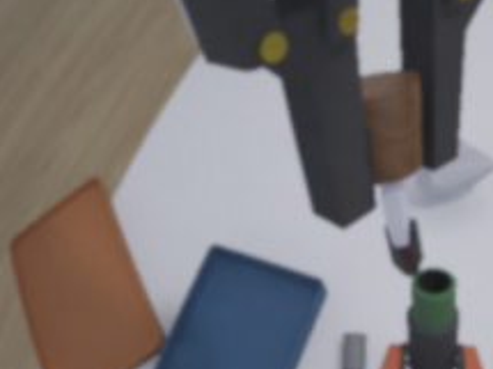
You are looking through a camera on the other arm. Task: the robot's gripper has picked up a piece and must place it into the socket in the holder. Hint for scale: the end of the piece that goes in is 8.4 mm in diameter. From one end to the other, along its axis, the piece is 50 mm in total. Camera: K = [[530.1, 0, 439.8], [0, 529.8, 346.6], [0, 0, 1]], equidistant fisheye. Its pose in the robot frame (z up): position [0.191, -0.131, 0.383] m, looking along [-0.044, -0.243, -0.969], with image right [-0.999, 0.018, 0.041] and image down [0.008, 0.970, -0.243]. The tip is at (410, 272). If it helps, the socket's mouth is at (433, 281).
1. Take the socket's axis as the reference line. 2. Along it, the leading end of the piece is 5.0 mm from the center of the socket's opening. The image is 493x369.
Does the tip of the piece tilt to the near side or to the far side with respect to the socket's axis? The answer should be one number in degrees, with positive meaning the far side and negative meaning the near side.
-8
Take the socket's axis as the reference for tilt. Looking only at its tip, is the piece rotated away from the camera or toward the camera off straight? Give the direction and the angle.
Toward the camera, 8°
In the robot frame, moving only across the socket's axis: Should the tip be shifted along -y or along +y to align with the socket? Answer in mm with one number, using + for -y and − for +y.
+1.4
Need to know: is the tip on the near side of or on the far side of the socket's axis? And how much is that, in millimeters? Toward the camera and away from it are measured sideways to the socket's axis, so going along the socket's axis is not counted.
1.6 mm to the near side
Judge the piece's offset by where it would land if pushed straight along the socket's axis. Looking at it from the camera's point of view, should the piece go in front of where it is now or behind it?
behind
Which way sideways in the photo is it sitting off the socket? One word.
left
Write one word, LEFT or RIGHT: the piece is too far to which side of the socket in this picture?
LEFT
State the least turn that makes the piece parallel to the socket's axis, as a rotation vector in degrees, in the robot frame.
[-8, -8, -4]
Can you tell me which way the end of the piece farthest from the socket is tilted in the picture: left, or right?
Left
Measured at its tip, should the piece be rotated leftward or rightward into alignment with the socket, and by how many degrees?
Leftward, 9°
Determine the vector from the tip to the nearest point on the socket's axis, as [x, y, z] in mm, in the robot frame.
[-6.1, -1.4, -0.6]
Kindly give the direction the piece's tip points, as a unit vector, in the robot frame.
[-0.16, 0.52, -0.84]
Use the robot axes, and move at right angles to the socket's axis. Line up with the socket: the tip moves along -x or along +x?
-x
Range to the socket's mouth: 14.1 cm
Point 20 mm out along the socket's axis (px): (435, 222)
